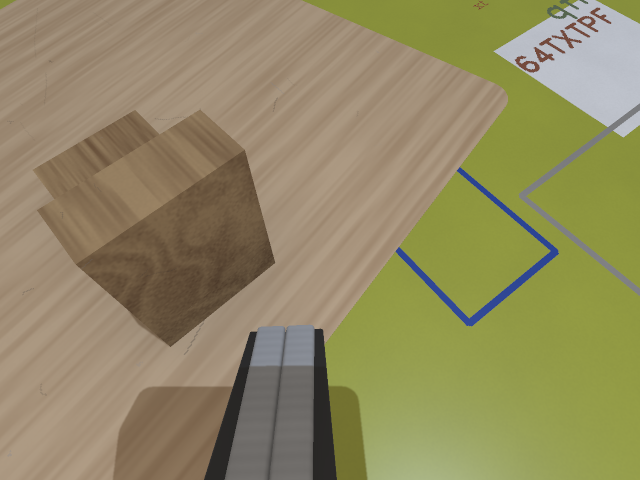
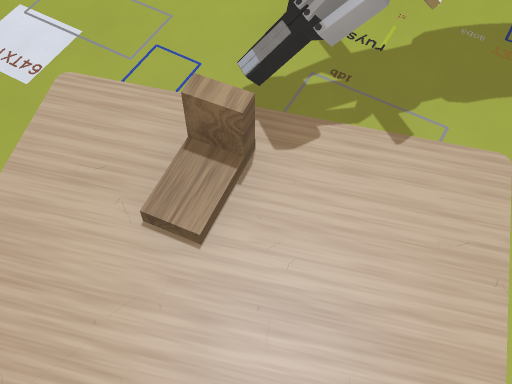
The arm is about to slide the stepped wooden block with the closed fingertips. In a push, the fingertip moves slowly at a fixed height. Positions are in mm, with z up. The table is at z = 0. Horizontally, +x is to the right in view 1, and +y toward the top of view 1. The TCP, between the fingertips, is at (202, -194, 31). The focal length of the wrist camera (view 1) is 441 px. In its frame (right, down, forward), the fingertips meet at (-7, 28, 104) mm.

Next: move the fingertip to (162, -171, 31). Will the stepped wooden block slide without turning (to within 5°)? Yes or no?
No

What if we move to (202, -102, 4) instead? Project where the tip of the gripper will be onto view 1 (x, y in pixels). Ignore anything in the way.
(303, 143)

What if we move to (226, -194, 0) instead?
(379, 385)
